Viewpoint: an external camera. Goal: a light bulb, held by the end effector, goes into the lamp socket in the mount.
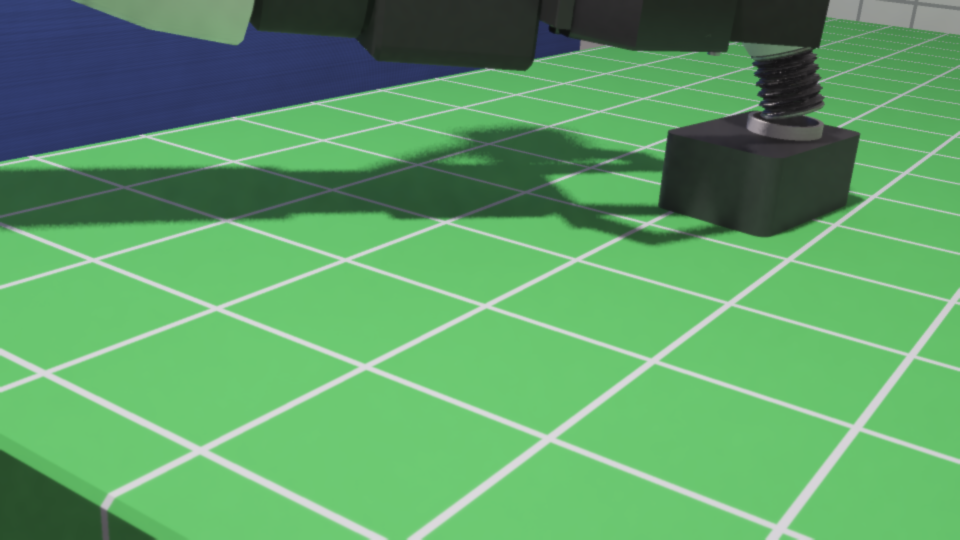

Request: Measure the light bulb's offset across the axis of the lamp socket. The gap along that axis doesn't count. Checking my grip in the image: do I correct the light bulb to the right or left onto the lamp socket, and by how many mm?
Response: Left, 2 mm
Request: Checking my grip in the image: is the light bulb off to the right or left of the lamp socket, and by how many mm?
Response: Right, 2 mm
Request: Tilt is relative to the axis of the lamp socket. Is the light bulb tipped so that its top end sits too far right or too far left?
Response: left
